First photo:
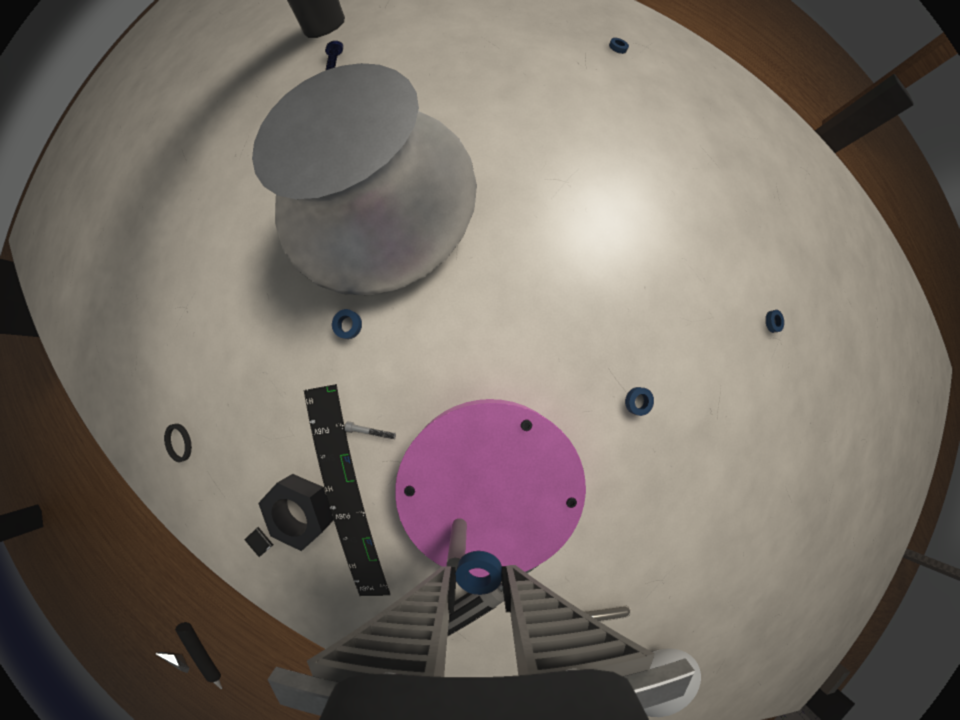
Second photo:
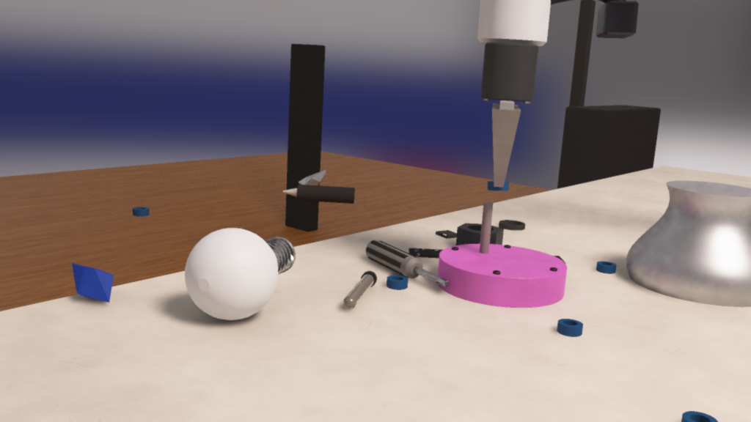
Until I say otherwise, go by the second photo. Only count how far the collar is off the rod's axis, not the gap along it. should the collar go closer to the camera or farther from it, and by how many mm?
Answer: farther from the camera, 9.8 mm
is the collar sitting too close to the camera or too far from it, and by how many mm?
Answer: too close to the camera, 9.8 mm
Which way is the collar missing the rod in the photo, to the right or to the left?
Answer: It's missing it to the right.
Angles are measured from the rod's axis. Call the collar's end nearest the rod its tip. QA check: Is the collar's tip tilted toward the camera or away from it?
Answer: The tip is tilted 6.0° toward the camera.
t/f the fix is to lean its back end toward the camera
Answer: true
